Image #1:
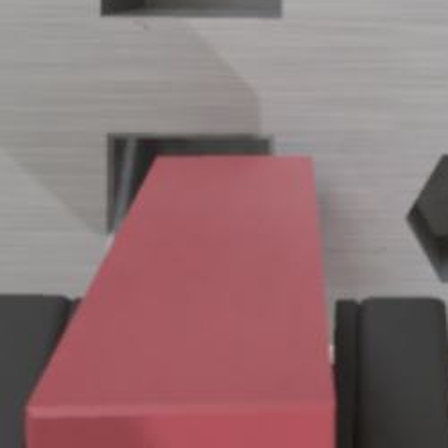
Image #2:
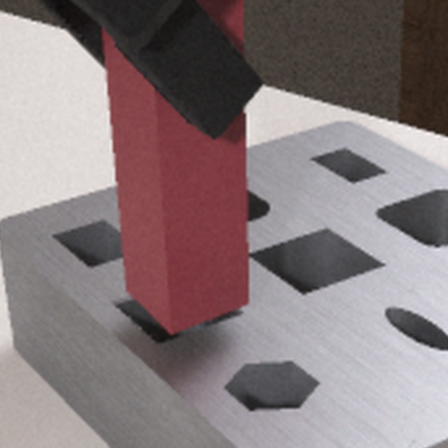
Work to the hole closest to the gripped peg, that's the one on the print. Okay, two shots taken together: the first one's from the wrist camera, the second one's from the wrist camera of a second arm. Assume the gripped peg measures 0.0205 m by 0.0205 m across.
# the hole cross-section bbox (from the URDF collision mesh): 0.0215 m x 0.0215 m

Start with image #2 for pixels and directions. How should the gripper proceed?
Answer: Swing the gripped peg's rear end 5° farther from the camera, pivoting on its tip. Shift the gripped peg 2.6 mm left and 6.4 mm farther from the camera. Then slide it straight in.
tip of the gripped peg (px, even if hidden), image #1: (235, 230)
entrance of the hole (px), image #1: (190, 216)
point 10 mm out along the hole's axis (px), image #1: (179, 230)
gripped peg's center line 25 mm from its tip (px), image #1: (226, 280)
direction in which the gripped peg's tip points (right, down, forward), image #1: [-0.10, -0.08, 0.99]
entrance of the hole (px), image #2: (176, 307)
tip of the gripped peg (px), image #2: (187, 299)
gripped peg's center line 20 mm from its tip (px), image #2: (183, 223)
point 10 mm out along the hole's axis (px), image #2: (174, 269)
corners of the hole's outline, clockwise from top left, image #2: (114, 302), (192, 276), (240, 313), (159, 341)
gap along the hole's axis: 5.8 mm
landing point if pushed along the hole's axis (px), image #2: (188, 321)
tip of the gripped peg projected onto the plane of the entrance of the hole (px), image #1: (240, 222)
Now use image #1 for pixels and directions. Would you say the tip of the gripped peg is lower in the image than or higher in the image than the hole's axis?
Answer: lower
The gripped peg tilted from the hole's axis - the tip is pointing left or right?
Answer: left
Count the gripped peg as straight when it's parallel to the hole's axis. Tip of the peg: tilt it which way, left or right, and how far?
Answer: 5° to the right
